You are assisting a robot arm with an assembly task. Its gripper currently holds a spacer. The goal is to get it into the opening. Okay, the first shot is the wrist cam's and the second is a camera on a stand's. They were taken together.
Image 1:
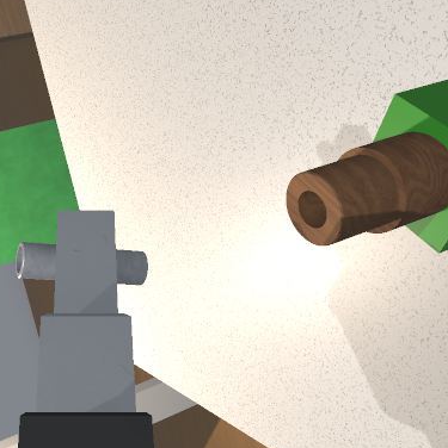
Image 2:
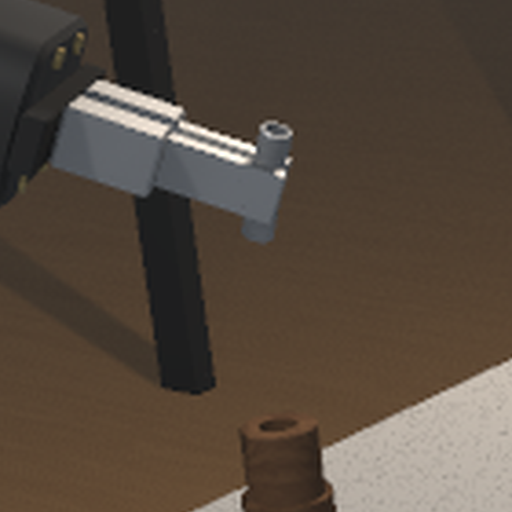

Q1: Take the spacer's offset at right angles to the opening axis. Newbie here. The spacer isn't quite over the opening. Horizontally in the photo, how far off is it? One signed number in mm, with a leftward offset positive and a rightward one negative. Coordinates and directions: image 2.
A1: -1 mm
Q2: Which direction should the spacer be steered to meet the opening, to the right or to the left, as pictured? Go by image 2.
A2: It should be steered to the left.
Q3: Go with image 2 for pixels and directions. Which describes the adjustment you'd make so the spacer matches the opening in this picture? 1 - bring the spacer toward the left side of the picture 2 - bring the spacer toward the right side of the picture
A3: 1
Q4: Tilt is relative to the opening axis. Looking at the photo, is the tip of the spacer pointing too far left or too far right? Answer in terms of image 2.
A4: It's pointing too far left.
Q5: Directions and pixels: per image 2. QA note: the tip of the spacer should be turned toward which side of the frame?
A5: Right
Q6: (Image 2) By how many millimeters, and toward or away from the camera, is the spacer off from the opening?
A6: 2 mm away from the camera.
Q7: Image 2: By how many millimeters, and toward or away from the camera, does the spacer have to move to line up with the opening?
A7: 2 mm toward the camera.
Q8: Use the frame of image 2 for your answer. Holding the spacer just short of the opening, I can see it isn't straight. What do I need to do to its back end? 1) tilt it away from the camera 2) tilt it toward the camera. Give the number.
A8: 1
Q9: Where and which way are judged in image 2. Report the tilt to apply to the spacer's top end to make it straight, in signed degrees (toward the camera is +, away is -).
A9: -14°
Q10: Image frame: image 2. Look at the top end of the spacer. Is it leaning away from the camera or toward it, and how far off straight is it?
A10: Toward the camera, 14 degrees
